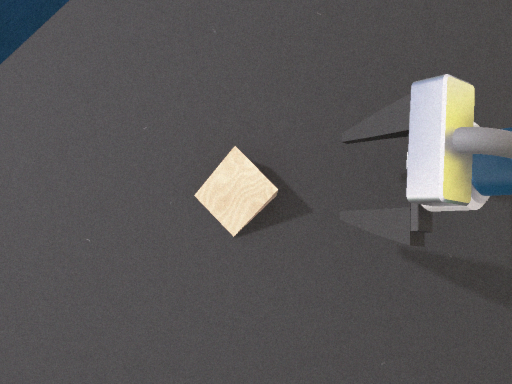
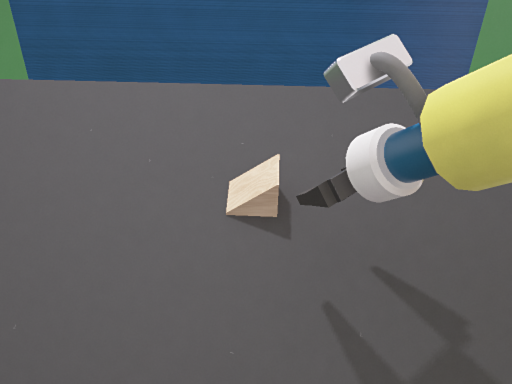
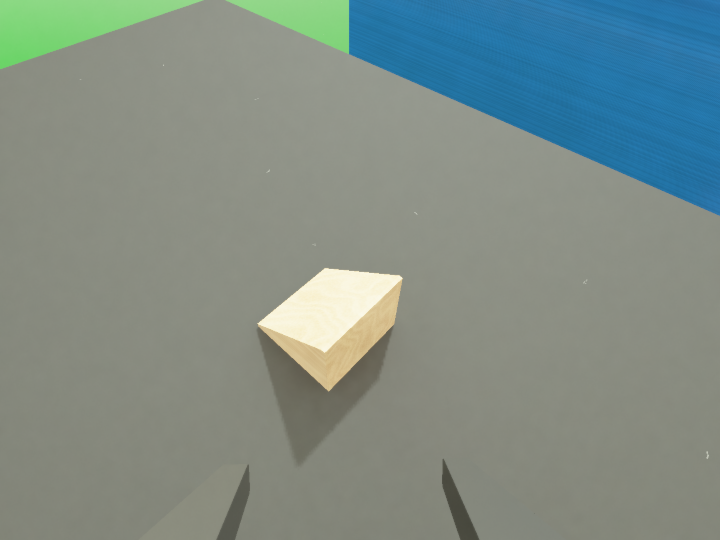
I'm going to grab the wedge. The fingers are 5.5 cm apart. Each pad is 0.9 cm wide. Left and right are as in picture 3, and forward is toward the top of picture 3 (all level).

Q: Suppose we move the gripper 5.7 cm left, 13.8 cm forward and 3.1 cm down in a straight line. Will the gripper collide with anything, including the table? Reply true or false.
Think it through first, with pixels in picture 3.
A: Path of the gripper's tip: [346, 473] to [248, 207]
Height above the table: 7.1 cm to 4.1 cm
Nothing is in the way.
Answer: false
